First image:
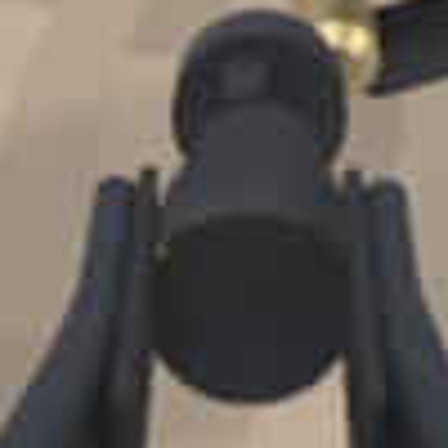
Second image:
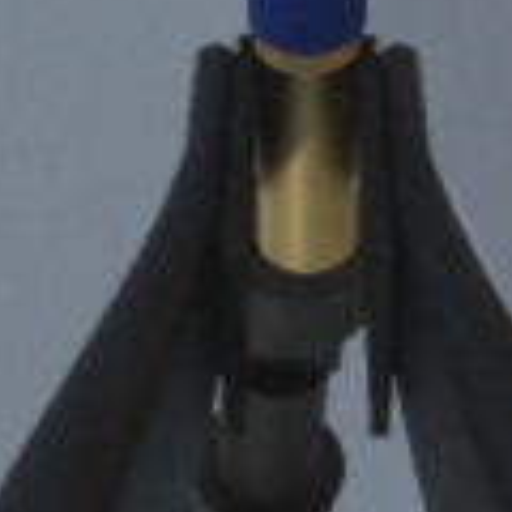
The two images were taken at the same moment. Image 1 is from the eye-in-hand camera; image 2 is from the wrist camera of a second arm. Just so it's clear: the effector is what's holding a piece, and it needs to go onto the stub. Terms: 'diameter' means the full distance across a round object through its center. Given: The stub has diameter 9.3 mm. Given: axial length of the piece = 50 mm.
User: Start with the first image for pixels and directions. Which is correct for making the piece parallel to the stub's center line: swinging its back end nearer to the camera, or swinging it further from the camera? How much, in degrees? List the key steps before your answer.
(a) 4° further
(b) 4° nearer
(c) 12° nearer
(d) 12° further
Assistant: If it were straight, the piece would be seen about 25° from end-on
It's seen about 21° from end-on
Its back end leans 25 - 21 = 4° nearer to the camera, so its leading end points further from the camera
=> a
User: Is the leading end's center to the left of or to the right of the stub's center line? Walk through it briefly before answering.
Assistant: Leading end at [260, 89], stub at [337, 68]
Gap along the axis ≈ 5.0 mm
Pushed straight on, it lands at [260, 69]
Its miss has a component of 76.1 px to the left
Scale that way ≈ 9.17 px/mm
Offset = 76.1 / 9.17 = 8.3 mm
=> Left
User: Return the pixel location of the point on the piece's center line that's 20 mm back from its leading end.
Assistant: [256, 163]
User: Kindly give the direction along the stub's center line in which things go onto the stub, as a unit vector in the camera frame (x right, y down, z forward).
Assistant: [-0.01, -0.29, 0.96]
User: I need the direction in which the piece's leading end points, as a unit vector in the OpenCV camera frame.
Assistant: [0.01, -0.22, 0.98]
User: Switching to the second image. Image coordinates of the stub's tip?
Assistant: [307, 251]
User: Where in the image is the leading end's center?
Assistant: [290, 228]
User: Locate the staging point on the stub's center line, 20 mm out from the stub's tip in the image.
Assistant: [307, 400]
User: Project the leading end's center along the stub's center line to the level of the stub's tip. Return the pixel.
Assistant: [290, 191]
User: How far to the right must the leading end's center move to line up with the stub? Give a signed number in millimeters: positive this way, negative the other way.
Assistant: 1.6
